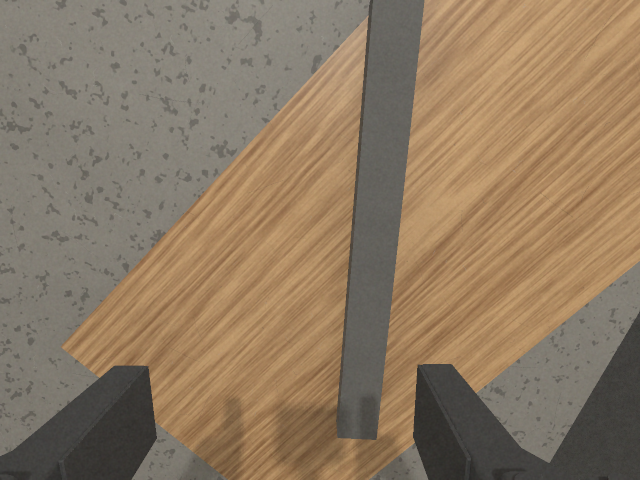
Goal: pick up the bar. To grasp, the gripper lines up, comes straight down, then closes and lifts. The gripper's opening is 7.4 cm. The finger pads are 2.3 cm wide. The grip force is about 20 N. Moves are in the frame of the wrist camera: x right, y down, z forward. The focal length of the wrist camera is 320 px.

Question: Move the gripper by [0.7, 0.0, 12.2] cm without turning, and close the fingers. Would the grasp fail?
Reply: Yes.

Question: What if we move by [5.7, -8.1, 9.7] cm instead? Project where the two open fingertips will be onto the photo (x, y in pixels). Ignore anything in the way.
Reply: [336, 180] and [463, 179]

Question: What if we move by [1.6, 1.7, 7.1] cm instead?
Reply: [257, 364] and [404, 364]
